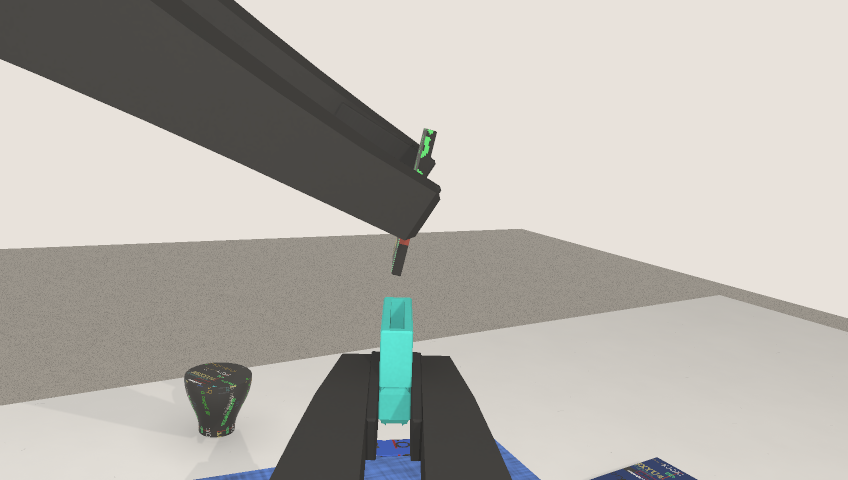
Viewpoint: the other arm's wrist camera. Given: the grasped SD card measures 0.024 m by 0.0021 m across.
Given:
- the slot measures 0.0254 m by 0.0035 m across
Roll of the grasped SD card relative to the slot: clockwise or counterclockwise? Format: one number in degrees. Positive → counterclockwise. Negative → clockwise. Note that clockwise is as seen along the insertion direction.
0
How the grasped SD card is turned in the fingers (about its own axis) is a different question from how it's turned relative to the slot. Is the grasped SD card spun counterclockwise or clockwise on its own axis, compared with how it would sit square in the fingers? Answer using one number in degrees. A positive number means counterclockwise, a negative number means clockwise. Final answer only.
-2
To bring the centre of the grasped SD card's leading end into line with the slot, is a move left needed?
No
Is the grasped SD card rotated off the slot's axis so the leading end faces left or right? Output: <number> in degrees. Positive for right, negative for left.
-12
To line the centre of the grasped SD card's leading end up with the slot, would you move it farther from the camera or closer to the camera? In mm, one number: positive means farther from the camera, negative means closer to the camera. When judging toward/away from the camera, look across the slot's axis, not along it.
+11.4
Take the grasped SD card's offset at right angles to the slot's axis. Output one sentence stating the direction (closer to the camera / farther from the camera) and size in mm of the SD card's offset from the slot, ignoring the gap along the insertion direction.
The SD card is 11.4 mm closer to the camera.
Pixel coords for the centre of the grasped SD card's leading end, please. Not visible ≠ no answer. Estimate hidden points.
(396, 264)
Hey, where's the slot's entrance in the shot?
(397, 312)
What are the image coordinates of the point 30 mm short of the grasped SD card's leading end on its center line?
(427, 138)
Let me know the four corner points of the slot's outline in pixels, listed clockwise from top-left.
(391, 298), (404, 299), (404, 328), (389, 328)
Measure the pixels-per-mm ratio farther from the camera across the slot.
1.2
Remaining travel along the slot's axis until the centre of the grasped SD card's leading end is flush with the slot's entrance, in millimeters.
15.3 mm
